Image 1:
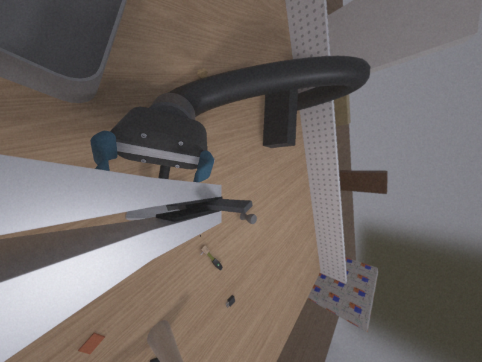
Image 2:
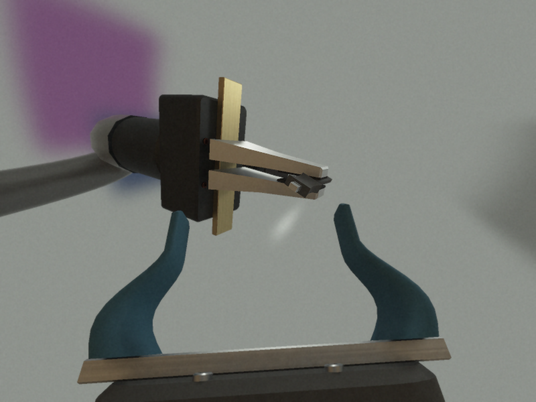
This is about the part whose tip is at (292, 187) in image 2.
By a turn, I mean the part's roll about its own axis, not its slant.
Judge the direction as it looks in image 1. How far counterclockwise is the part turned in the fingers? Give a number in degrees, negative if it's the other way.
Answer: 20.8
